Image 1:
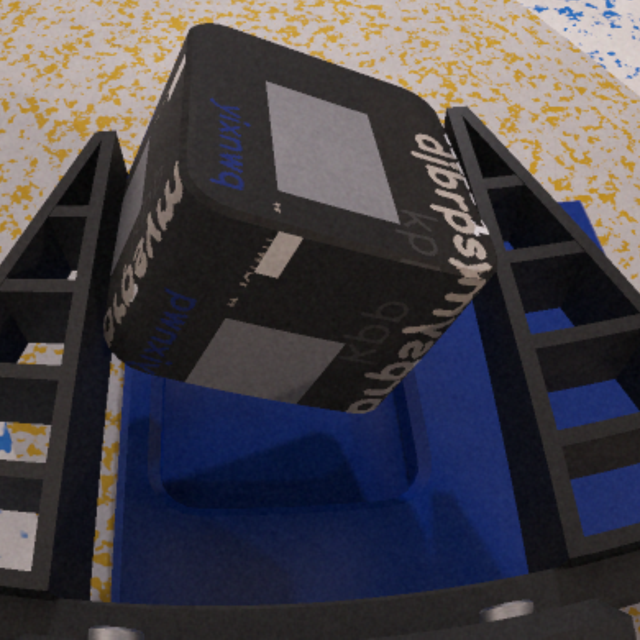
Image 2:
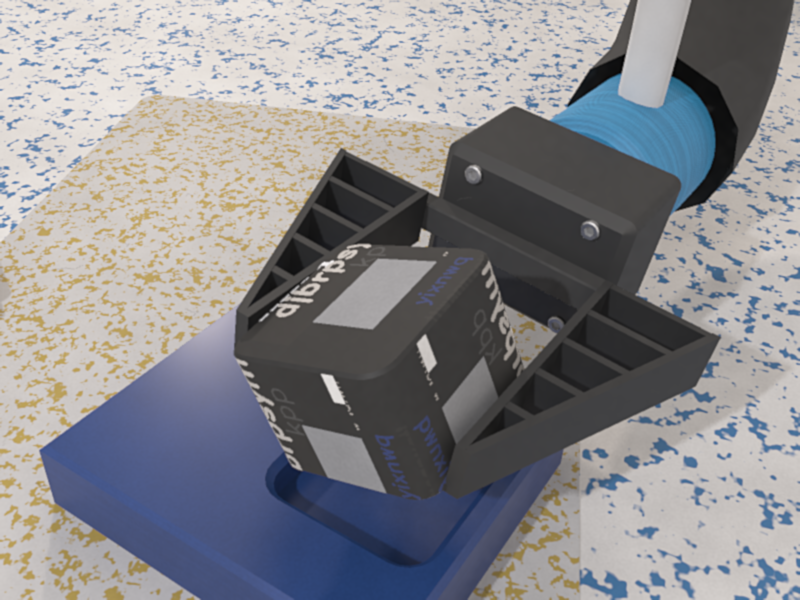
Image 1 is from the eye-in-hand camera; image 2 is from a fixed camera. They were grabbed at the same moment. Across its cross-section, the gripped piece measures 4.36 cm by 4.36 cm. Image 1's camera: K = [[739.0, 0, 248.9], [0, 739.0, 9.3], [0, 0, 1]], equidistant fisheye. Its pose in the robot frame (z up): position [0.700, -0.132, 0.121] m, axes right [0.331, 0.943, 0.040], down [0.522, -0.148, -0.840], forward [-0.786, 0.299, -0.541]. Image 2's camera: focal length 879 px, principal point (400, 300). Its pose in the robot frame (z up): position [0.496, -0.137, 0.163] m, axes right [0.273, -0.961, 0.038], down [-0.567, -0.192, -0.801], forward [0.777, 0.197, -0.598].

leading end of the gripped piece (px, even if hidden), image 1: (245, 286)
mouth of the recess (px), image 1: (286, 390)
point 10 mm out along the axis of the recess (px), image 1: (290, 364)
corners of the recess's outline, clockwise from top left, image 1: (165, 293), (387, 289), (426, 491), (158, 504)
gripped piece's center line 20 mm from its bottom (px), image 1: (299, 198)
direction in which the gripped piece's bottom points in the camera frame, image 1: [-0.39, 0.83, 0.39]
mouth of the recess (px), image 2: (388, 465)
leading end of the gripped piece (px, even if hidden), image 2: (407, 417)
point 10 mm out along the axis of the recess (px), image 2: (389, 437)
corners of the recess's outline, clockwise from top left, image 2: (261, 482), (366, 381), (509, 449), (416, 570)
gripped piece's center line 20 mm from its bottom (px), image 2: (378, 347)
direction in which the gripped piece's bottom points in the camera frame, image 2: [0.32, 0.82, 0.48]
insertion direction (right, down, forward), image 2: [-0.04, 0.80, 0.60]
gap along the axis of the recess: 25.6 mm
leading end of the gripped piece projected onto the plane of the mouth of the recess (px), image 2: (403, 494)
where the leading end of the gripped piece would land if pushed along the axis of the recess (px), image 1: (240, 365)
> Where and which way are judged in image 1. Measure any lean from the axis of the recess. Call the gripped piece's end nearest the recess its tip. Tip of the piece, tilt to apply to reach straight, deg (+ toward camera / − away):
-10°
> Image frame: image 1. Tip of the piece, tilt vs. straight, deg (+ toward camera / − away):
10°
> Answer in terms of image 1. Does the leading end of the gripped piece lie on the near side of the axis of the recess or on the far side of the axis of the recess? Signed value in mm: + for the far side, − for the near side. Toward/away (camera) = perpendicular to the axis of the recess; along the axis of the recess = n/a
4.4
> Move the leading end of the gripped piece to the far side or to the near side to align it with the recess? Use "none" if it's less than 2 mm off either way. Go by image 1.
near side
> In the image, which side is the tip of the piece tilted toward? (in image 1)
Left
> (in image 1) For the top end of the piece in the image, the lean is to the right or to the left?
right
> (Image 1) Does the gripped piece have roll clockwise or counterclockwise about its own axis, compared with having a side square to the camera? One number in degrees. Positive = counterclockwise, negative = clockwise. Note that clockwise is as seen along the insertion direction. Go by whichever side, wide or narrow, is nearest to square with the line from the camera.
24
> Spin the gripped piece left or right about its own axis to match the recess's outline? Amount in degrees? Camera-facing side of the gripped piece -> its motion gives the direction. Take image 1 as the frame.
1° right
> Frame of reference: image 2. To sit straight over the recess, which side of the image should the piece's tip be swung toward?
Left
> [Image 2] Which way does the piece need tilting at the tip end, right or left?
Left
